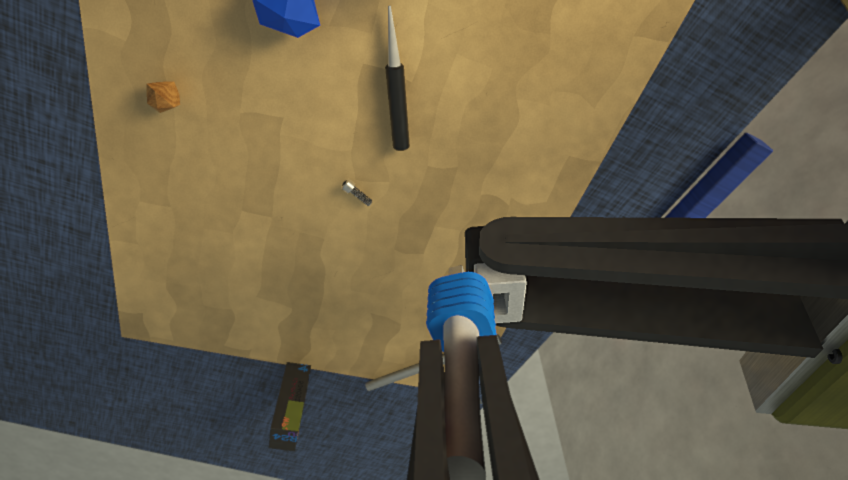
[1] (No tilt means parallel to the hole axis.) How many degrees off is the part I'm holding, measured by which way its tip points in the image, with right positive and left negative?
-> 3.3°
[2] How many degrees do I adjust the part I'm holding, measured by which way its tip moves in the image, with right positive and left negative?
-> -3.3°
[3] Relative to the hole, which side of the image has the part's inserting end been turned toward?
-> Right
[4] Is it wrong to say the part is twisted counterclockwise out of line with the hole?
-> No
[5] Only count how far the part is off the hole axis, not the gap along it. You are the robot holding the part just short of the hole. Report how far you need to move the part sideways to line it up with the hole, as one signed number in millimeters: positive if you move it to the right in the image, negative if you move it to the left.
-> +10.9 mm
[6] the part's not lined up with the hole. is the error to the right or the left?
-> to the left
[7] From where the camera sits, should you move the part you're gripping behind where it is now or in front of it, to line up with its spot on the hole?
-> Behind
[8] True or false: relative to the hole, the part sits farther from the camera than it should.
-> False
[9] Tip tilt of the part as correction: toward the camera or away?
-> As correction, the tip should be tilted 10.7° toward the camera.
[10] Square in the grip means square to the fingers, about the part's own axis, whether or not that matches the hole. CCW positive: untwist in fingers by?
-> -12.8°
